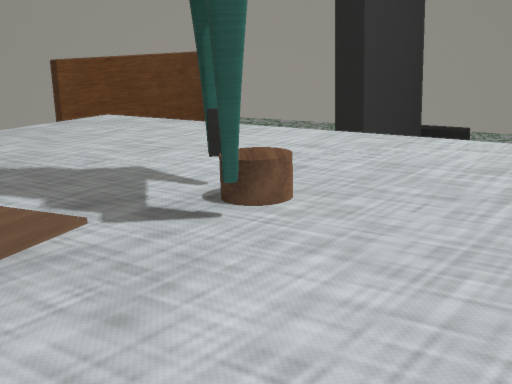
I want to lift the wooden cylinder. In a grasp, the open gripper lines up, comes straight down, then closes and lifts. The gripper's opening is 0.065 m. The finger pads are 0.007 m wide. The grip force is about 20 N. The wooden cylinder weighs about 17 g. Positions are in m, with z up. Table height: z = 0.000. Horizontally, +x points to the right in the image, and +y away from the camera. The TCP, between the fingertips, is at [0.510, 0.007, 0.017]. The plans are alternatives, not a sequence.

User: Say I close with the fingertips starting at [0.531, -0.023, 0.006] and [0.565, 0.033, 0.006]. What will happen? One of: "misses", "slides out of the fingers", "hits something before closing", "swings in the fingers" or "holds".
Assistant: slides out of the fingers

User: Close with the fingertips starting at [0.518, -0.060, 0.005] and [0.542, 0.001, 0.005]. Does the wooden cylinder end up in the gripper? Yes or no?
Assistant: No

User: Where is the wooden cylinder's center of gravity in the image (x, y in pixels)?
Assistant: [256, 175]

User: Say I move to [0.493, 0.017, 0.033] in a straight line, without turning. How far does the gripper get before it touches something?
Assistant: All the way

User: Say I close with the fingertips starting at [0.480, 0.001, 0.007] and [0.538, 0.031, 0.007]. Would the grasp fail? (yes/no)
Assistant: yes

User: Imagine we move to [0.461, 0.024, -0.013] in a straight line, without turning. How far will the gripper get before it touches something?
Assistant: About 0.035 m

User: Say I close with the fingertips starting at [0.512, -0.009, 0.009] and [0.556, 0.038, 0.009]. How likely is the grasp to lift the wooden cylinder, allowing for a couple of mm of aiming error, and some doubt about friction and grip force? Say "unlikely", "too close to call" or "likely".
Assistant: likely

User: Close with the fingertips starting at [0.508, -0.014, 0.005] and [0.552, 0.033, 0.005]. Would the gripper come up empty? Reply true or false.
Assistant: false

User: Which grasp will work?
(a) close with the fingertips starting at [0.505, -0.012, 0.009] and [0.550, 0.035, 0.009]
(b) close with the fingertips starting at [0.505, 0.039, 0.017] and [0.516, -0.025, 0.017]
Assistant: (a)

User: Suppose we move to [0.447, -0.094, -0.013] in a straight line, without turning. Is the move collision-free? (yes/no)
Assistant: no
